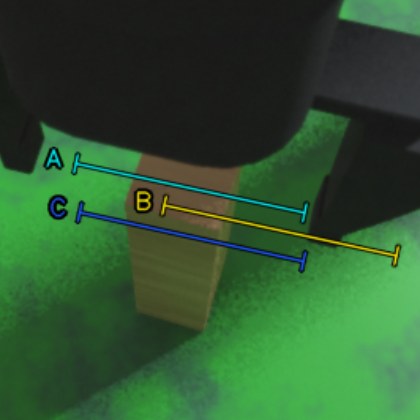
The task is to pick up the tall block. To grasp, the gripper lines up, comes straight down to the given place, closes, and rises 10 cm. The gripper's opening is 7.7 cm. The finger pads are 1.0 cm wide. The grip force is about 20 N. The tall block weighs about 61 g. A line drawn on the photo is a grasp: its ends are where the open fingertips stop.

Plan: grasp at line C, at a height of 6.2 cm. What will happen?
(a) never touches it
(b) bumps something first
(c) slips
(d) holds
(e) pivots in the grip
d
